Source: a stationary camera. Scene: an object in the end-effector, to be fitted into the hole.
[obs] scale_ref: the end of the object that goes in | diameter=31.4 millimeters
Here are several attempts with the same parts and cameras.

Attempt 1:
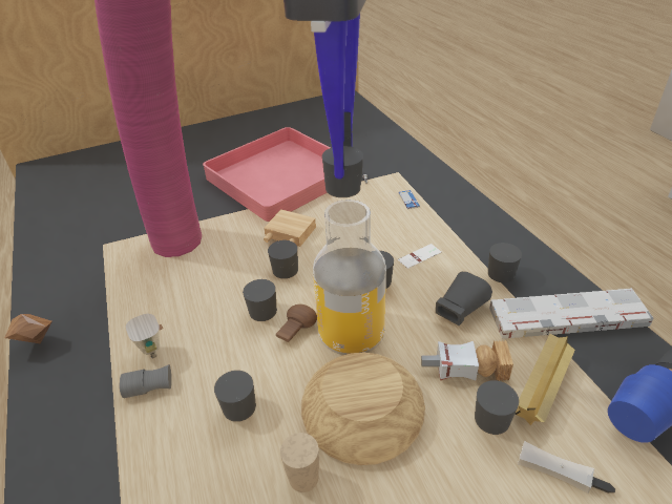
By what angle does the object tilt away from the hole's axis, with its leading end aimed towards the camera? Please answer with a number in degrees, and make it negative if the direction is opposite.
+1

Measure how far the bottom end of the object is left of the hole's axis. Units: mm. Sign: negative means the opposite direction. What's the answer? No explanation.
+2.9

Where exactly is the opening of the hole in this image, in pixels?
x=347, y=212

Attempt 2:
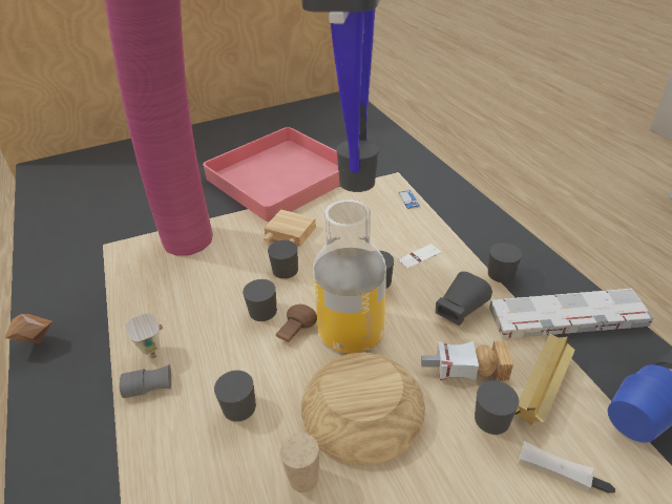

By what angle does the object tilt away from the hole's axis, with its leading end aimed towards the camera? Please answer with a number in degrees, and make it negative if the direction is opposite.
+2

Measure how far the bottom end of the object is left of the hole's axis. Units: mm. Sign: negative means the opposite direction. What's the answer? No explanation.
-8.8

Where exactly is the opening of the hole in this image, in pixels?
x=347, y=212

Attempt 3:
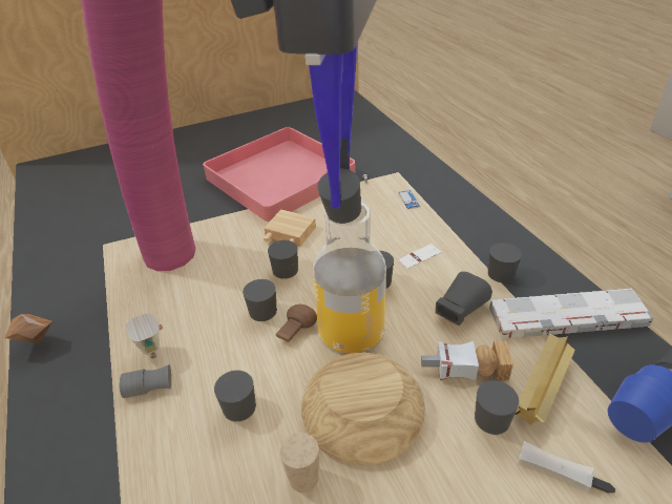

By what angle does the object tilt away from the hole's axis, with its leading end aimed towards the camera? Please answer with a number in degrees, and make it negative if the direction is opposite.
-15

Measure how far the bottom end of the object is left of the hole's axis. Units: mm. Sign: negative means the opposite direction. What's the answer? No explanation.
+2.9

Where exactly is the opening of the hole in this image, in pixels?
x=347, y=212

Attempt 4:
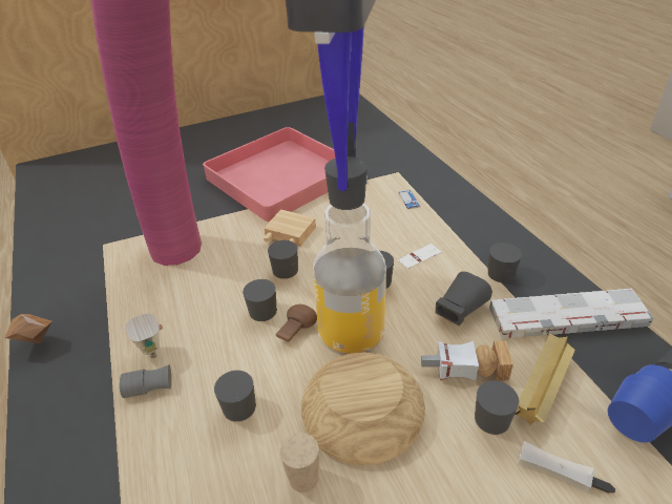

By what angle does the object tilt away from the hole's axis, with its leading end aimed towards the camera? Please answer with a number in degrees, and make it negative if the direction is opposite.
0

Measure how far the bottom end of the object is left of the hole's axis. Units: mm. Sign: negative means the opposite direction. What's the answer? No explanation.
0.0

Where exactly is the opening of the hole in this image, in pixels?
x=347, y=212

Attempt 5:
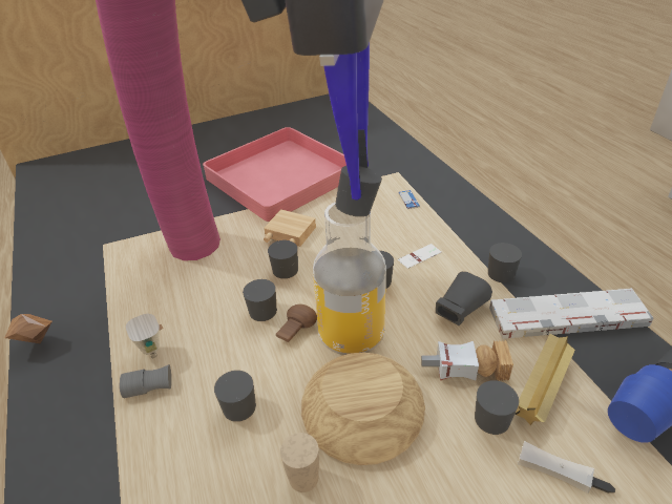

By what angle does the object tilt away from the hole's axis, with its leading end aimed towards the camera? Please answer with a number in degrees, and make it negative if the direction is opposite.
+10

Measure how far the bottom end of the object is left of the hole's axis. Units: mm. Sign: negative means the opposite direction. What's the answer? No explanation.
-4.3

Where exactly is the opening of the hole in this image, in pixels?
x=347, y=212

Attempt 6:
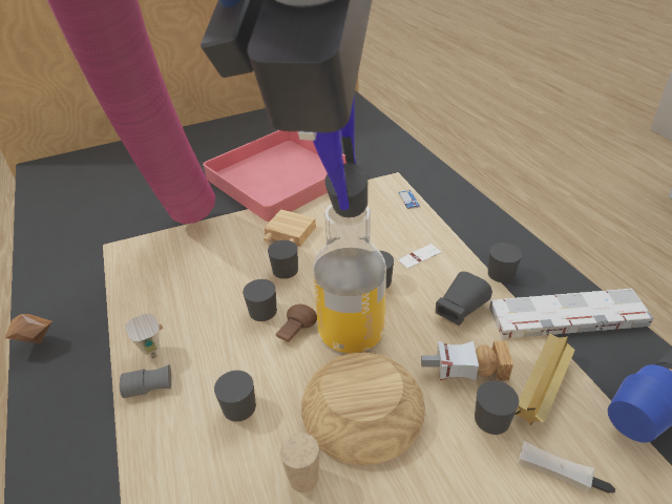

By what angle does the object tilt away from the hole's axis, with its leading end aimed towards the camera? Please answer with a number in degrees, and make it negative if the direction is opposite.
-20

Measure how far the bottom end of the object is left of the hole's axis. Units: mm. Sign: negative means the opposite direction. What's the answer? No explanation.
-2.4

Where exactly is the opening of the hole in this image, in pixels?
x=347, y=212

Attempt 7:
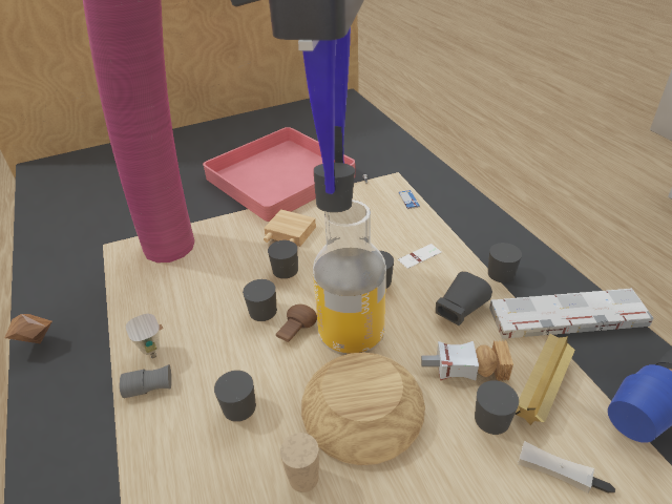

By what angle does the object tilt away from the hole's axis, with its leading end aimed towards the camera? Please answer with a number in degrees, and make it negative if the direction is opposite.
+9

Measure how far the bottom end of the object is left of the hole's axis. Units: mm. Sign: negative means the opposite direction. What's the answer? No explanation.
+10.7

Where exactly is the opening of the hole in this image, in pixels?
x=347, y=212

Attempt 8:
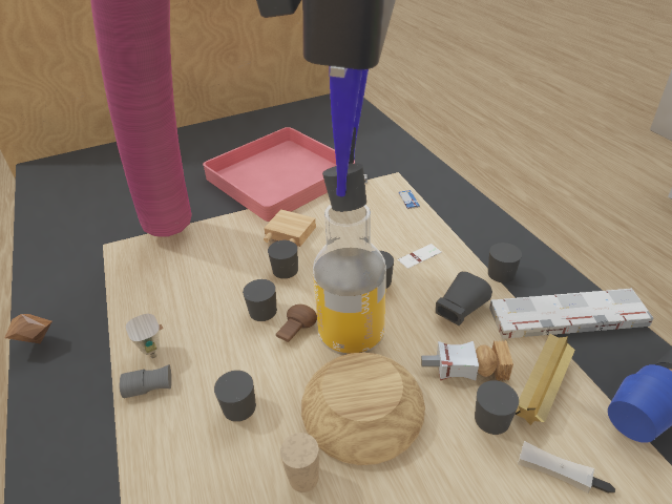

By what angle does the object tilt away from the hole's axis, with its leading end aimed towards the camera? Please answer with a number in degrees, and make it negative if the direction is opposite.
+16

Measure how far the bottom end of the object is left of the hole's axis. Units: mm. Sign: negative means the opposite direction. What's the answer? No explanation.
-1.9

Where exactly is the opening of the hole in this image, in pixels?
x=347, y=212
